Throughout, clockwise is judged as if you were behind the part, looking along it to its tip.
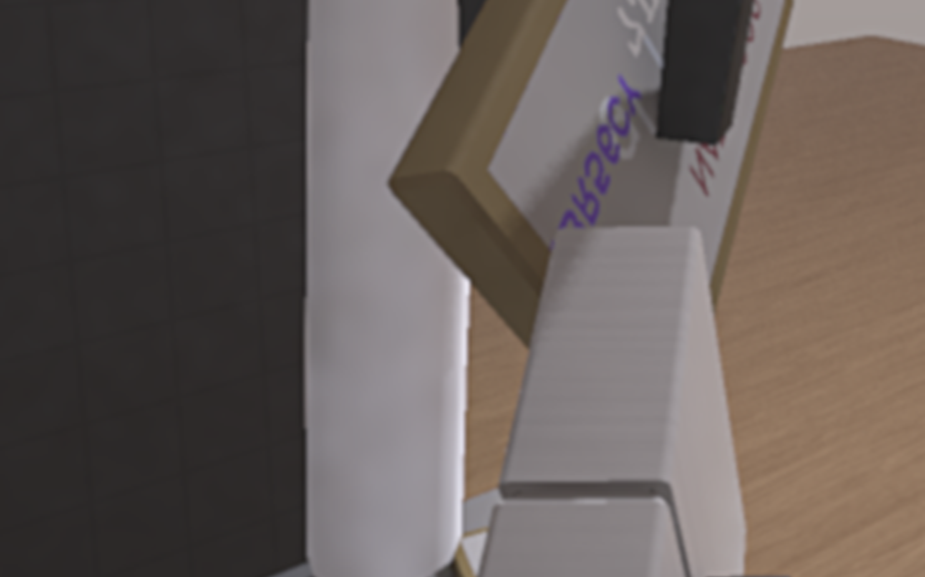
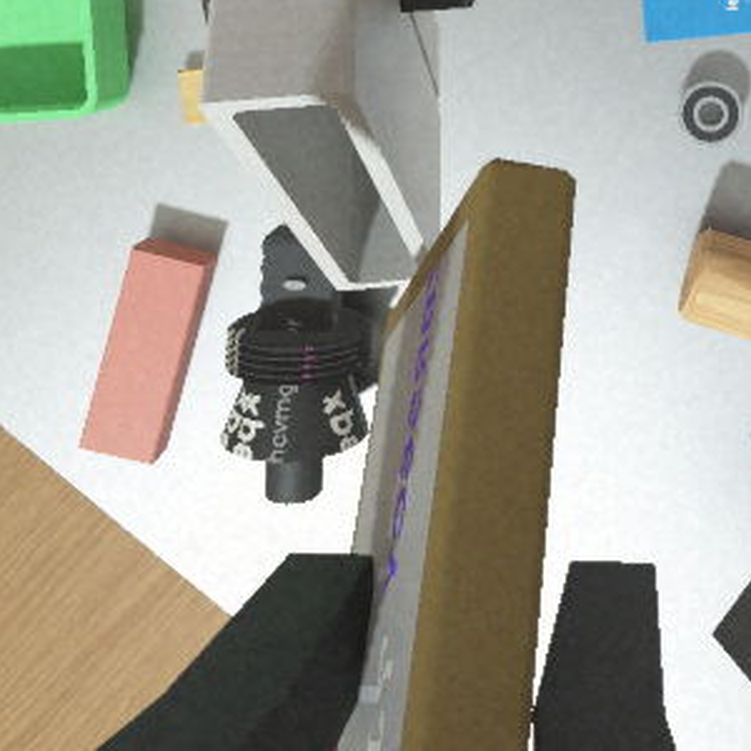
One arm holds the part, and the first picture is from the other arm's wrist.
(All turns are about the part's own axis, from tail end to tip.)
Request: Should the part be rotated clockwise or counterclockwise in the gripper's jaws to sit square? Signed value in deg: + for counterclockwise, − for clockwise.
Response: +22

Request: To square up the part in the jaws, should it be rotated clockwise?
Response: No

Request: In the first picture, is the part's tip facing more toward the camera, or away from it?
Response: Toward
